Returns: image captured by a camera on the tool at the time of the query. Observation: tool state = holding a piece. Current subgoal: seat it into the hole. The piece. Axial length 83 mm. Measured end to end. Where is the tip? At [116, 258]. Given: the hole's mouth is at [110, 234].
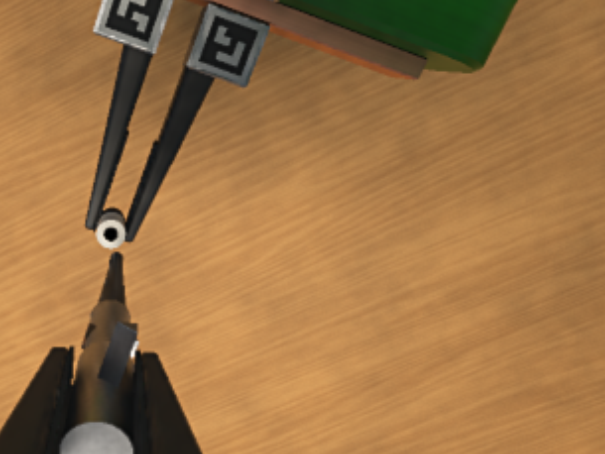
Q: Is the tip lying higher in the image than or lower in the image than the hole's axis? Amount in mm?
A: Lower, 6.6 mm

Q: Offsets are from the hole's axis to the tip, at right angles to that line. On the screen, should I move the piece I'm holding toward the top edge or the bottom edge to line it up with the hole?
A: top

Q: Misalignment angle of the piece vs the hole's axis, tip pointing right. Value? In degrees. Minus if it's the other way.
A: 1.5

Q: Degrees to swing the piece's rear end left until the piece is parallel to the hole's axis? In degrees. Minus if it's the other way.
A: -1.5

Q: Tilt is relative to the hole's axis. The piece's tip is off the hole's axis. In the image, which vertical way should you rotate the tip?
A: Down

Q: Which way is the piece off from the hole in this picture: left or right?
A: right

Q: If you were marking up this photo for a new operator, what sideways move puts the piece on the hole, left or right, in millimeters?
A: Left, 1.5 mm
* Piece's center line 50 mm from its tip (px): [108, 339]
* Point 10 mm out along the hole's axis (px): [110, 241]
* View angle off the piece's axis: 17.6°

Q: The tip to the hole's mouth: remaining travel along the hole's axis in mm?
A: Unclear when looking along the axis: roughly 0 to 7 mm. A look from the side would help.
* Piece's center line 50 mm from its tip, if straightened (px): [115, 322]
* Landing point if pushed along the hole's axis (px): [116, 257]
